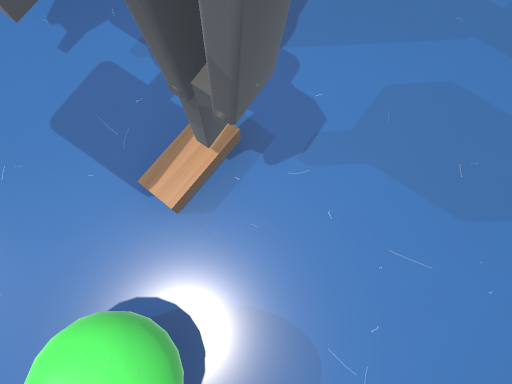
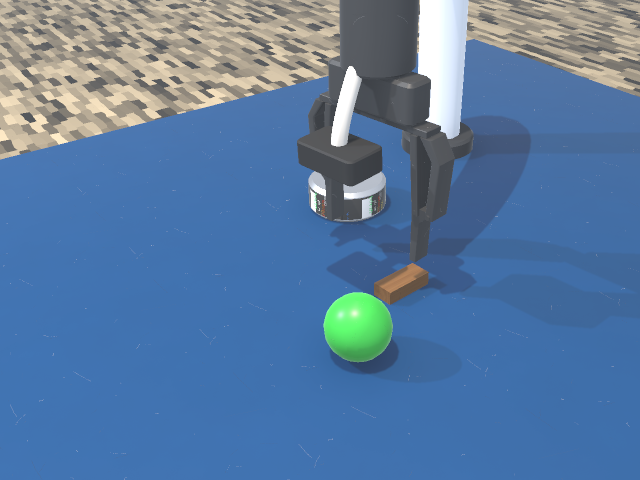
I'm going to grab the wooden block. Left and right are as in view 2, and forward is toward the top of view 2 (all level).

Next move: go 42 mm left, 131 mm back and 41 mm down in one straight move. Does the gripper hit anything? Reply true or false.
true
